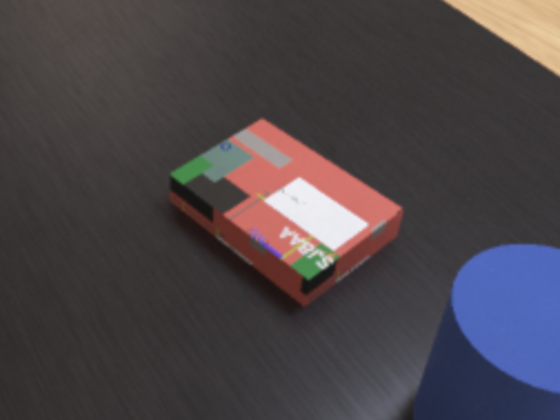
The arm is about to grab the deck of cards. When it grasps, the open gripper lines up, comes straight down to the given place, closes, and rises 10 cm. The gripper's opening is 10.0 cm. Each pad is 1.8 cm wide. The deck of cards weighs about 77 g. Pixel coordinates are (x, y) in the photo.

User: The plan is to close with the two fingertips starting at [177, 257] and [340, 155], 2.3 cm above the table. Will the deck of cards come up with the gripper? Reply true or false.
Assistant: false
